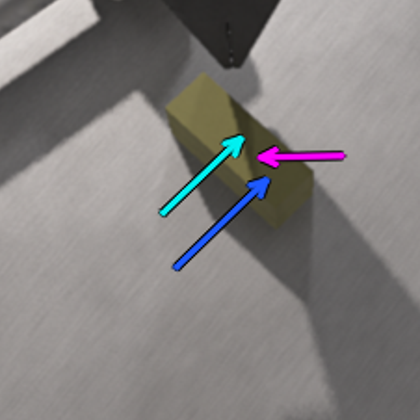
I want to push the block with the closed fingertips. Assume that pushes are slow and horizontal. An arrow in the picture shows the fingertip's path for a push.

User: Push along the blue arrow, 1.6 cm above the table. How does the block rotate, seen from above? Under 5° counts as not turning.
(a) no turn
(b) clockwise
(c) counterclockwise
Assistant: c
